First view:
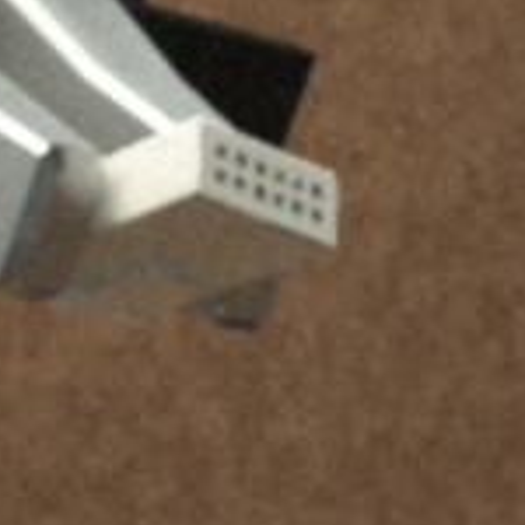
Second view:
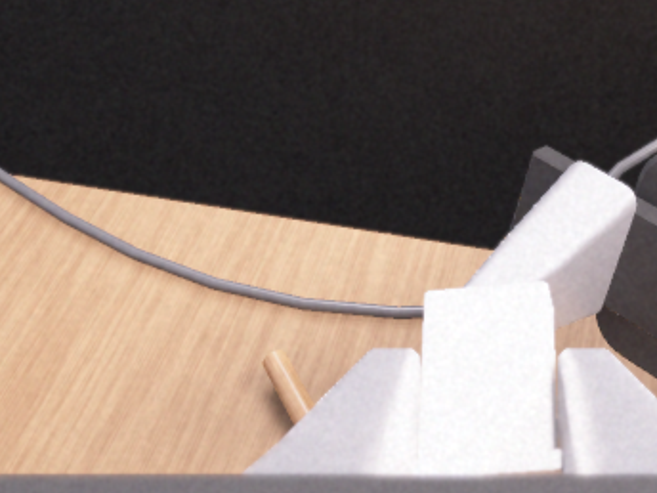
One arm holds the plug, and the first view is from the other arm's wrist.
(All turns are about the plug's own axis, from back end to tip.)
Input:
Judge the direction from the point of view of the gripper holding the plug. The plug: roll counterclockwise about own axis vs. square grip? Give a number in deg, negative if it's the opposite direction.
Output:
9
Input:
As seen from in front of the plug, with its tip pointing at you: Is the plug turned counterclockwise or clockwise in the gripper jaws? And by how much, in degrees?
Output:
Clockwise, 9°
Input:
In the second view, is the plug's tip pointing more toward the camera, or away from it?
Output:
Away
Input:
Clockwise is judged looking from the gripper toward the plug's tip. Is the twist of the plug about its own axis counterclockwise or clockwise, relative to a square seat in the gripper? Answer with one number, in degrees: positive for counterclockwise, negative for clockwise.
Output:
9
